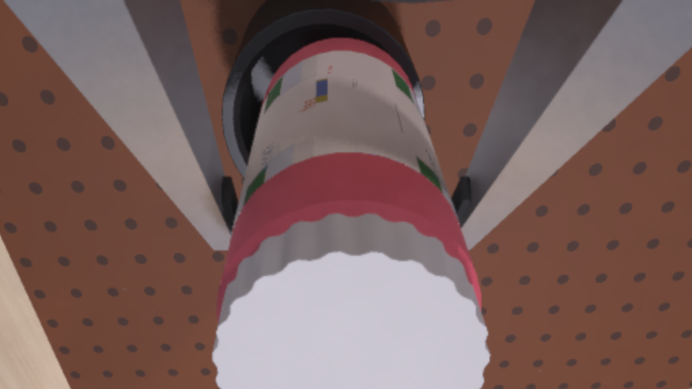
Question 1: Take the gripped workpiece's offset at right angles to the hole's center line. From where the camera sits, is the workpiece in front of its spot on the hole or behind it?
in front
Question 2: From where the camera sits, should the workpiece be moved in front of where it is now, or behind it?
behind
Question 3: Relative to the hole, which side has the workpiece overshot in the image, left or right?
Right
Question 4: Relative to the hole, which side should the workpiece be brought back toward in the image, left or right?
Left
